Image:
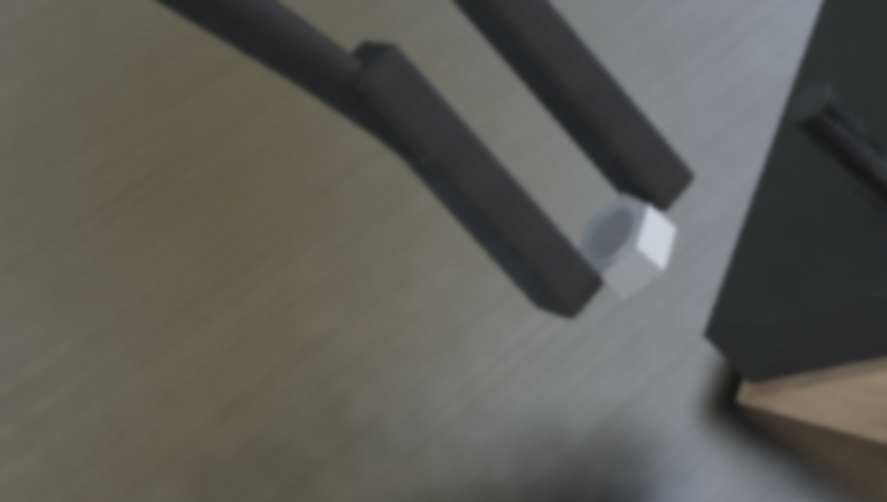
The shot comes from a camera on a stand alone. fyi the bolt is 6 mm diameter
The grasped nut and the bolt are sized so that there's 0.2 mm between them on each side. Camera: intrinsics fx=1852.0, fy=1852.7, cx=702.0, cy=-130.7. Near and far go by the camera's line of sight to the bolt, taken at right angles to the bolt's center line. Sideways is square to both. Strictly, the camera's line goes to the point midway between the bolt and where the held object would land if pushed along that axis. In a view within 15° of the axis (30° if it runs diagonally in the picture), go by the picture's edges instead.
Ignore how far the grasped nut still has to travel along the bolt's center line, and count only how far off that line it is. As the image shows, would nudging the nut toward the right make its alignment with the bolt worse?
No
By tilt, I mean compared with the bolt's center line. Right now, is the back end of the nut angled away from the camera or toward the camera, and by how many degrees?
Toward the camera, 5 degrees
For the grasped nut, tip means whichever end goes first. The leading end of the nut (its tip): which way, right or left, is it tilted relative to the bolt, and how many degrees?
Right, 4°
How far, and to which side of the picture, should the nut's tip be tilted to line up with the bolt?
4° to the left
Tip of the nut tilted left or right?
Right
